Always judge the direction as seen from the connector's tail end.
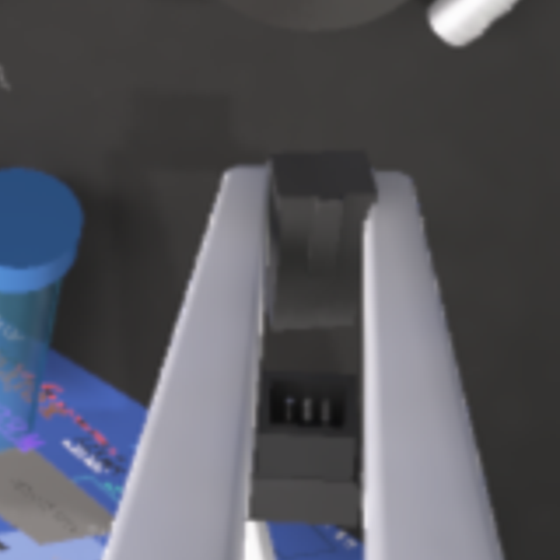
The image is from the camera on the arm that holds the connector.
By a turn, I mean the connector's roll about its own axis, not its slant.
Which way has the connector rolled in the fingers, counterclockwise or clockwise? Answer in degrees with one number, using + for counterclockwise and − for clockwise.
11
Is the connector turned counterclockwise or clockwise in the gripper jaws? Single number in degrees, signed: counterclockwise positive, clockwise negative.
11
